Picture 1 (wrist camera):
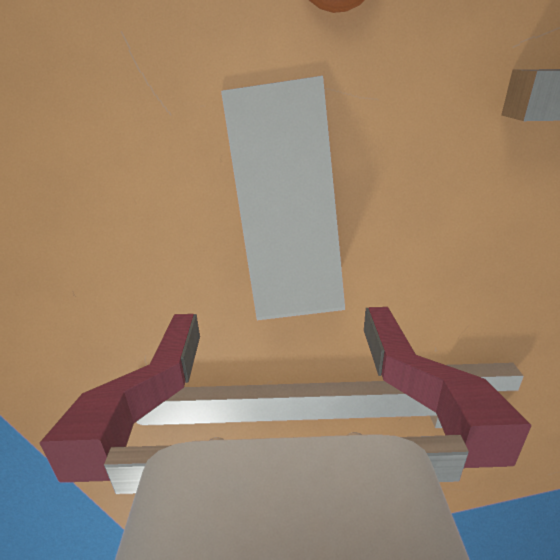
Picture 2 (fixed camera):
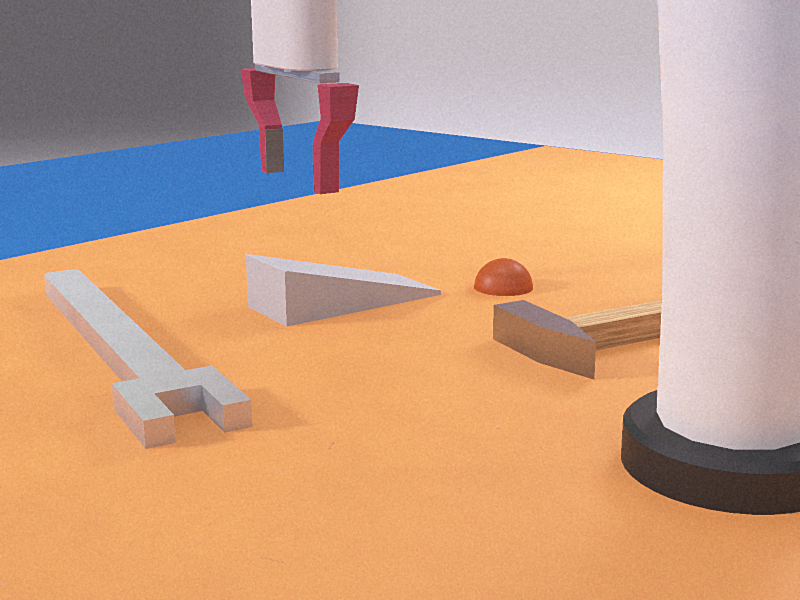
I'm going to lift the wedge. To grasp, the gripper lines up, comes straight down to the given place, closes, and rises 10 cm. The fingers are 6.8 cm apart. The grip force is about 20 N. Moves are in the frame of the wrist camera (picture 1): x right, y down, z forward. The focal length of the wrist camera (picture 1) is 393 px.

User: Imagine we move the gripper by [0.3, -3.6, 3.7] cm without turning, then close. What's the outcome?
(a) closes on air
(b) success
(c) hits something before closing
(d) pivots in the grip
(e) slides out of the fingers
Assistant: a

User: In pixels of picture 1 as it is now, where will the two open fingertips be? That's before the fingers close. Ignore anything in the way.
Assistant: [220, 245] and [355, 240]

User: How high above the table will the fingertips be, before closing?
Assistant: 2.8 cm

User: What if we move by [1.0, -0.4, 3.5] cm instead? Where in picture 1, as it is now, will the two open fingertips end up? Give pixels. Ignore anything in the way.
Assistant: [232, 309] and [368, 304]

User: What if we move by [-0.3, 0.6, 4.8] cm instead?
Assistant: [210, 326] and [338, 321]
